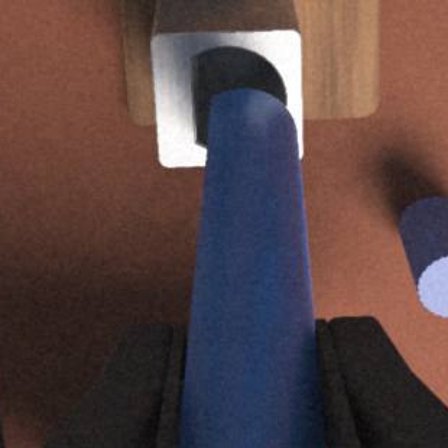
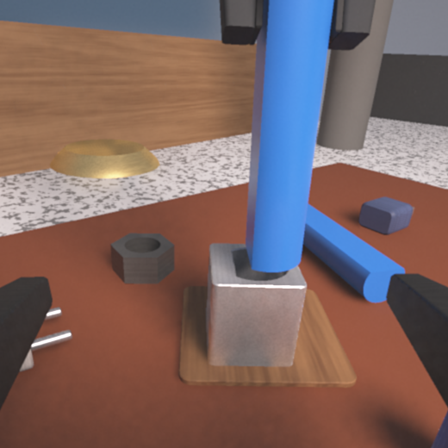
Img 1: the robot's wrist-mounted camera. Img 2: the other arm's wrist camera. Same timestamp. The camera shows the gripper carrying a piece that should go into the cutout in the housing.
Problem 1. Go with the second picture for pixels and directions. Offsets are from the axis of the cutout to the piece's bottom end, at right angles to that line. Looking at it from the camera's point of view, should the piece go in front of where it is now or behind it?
behind

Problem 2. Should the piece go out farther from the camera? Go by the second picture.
Yes

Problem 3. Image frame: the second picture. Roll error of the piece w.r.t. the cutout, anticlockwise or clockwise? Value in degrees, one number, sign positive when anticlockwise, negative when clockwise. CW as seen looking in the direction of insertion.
0

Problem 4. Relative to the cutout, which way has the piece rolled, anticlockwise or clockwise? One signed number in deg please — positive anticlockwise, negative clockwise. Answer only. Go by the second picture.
0

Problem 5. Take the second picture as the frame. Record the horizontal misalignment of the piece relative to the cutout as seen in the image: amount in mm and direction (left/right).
5 mm right

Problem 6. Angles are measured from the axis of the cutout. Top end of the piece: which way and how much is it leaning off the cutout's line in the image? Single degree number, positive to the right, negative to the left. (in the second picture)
-2°

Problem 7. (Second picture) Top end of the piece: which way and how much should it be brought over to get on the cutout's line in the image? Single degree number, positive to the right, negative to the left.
2°

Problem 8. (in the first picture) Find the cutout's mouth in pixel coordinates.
(228, 100)

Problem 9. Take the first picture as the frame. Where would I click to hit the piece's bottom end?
(244, 137)

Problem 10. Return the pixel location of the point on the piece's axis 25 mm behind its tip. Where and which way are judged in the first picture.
(242, 194)

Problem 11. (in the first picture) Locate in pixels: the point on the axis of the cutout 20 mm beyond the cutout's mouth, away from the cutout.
(229, 140)

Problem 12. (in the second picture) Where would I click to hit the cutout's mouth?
(254, 262)

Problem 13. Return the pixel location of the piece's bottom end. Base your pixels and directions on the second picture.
(267, 255)

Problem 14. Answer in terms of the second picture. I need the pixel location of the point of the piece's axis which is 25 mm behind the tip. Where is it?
(272, 194)

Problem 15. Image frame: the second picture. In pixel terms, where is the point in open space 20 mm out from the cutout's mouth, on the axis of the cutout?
(259, 217)

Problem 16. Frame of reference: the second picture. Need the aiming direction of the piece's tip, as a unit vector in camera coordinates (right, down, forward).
[-0.01, 0.90, 0.44]

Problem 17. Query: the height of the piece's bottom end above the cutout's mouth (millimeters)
7

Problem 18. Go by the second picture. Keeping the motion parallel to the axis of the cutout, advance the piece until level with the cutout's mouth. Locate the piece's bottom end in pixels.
(265, 270)

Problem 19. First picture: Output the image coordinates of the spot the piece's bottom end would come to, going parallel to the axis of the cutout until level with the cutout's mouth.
(243, 124)

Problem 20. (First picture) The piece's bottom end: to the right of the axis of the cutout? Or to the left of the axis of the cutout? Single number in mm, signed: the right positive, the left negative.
+3

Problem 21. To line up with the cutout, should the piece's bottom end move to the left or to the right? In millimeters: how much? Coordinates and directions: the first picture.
3 mm left
